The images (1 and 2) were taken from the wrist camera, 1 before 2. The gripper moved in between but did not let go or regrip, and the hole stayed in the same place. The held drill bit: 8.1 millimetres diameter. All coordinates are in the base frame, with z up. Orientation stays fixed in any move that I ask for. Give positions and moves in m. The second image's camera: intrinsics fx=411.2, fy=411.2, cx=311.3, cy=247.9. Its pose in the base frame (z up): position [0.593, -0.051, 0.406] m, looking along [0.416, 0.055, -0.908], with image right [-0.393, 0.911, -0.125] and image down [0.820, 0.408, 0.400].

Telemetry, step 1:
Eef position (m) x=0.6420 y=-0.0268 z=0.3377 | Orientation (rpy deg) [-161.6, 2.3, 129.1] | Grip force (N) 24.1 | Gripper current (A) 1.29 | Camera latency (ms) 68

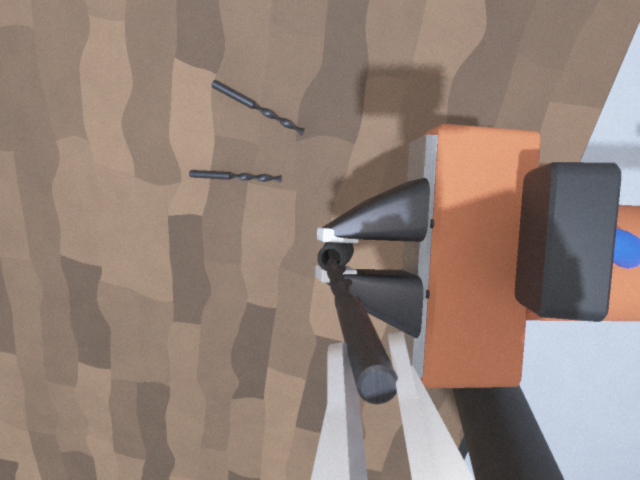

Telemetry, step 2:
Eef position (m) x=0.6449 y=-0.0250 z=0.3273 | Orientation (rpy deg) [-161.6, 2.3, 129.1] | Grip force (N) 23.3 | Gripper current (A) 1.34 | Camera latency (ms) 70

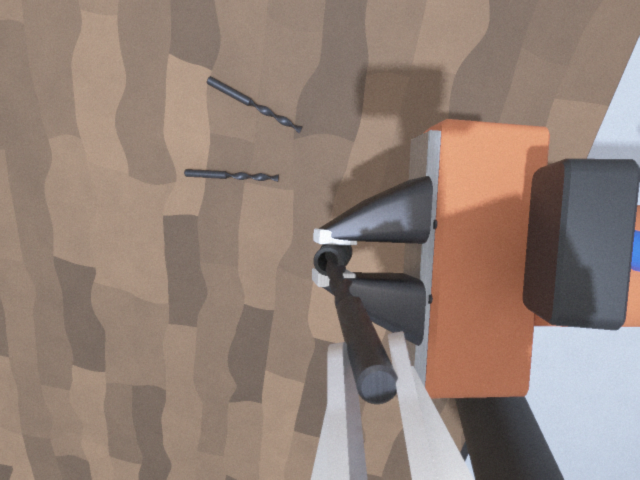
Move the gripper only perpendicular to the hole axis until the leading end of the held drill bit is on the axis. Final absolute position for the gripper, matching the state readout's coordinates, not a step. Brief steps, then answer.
Now at x=0.6449 y=-0.0250 z=0.3273
Move by x=-0.0002 y=-0.0035 z=-0.0006
x: 0.6449 - 0.0002 = 0.6447
y: -0.0250 - 0.0035 = -0.0285
z: 0.3273 - 0.0006 = 0.3267
Answer: x=0.6447 y=-0.0285 z=0.3267
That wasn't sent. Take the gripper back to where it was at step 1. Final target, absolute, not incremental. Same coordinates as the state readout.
x=0.6420 y=-0.0268 z=0.3377
